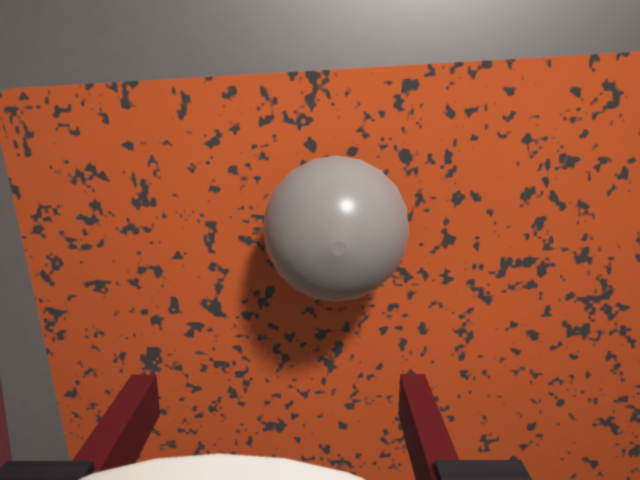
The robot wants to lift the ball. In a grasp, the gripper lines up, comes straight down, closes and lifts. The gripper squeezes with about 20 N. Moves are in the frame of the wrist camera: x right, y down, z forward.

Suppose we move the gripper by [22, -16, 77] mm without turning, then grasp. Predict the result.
It slips out as the fingers close.

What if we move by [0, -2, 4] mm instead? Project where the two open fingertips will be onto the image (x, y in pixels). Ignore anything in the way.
[164, 382] and [396, 381]

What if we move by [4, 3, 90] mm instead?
[234, 336] and [376, 336]
